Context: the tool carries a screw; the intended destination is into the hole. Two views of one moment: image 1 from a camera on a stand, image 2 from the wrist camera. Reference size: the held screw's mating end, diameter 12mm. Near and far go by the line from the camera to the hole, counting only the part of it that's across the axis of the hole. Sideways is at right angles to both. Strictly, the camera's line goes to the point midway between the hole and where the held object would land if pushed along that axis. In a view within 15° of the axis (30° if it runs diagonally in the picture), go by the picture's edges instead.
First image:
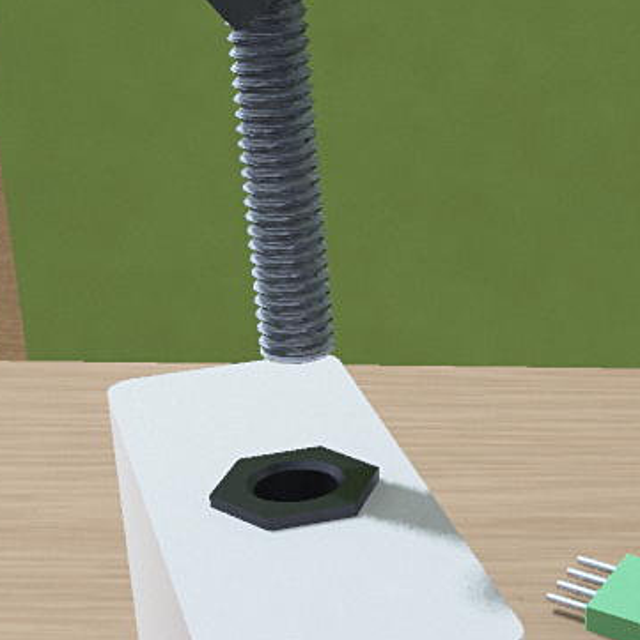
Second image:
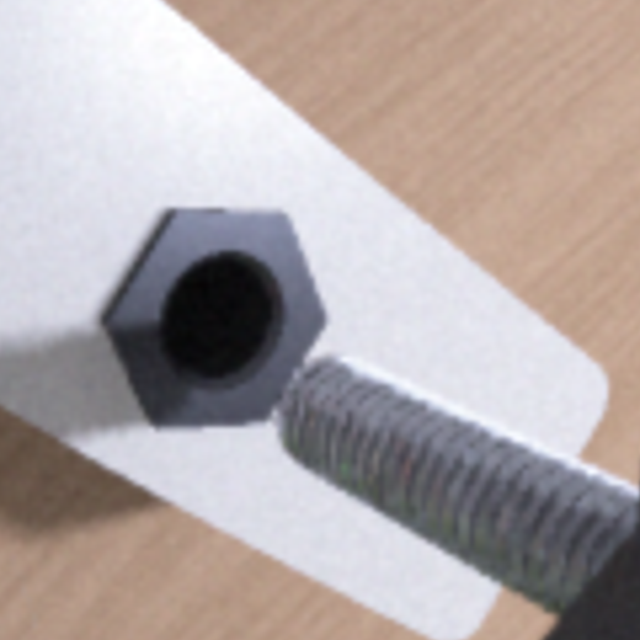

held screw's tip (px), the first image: (298, 351)
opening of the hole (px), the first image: (295, 480)
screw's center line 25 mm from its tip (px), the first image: (283, 197)
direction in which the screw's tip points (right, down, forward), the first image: [0.03, 0.92, 0.39]
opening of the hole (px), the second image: (222, 321)
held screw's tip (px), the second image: (324, 411)
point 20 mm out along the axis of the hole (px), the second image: (313, 369)
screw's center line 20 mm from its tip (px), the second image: (441, 473)
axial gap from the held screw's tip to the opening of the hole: 20.2 mm
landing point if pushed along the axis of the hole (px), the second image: (232, 359)
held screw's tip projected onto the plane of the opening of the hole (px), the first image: (307, 469)

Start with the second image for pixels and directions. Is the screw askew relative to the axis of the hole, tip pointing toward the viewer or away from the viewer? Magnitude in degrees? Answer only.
0°

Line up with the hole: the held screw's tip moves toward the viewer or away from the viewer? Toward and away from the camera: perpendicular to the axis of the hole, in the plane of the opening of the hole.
toward

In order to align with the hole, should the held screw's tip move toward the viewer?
yes
